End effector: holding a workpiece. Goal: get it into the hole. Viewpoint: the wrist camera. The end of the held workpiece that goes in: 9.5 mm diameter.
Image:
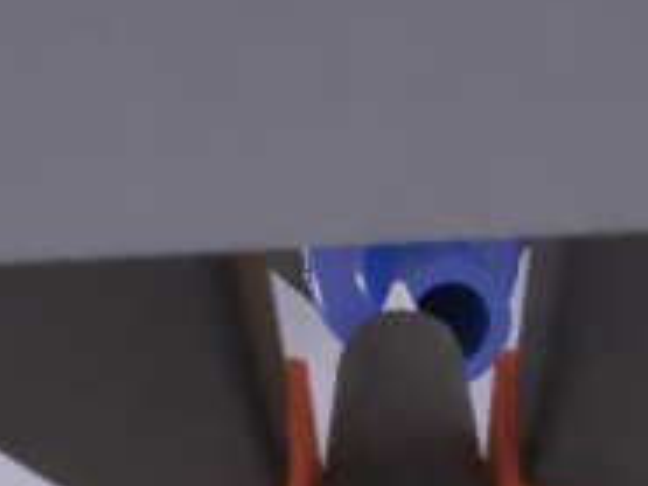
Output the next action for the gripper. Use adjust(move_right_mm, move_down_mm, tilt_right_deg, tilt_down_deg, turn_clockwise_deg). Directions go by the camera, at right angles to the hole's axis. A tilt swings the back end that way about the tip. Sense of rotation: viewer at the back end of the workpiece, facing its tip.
adjust(8.6, 6.6, 5, 0, 0)
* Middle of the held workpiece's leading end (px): [399, 287]
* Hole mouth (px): [449, 324]
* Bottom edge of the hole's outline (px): [447, 365]
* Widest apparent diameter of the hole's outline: 85 px
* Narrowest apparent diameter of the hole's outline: 79 px

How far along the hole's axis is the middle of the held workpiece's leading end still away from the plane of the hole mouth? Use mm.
Hard to tell from nearly end-on: probably 0 to 21 mm. A side view would help.
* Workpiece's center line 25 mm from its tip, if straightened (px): [416, 323]
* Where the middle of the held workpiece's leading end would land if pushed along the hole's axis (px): [395, 280]
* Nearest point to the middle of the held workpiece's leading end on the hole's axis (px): [453, 331]
